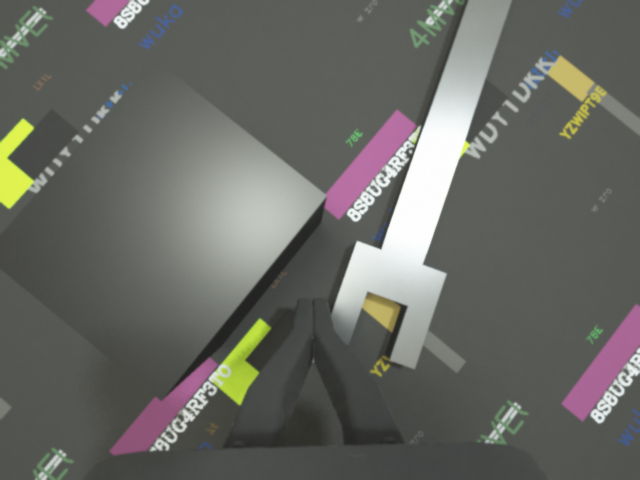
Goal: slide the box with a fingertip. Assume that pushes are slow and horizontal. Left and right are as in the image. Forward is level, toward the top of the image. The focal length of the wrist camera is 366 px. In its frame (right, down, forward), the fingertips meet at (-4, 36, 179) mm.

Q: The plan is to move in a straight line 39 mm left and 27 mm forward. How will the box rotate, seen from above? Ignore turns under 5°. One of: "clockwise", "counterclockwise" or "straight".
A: straight

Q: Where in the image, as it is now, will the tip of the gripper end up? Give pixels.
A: (234, 257)

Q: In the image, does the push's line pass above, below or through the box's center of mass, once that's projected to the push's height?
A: Through it

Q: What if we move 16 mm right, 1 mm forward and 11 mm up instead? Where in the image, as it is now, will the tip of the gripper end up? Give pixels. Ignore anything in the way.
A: (348, 315)
